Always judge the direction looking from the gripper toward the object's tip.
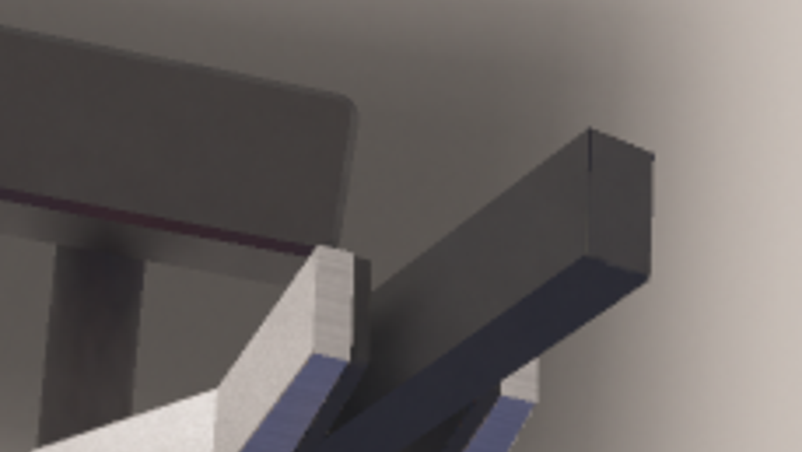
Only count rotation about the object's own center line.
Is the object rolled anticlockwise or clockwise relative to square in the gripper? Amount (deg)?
0 deg
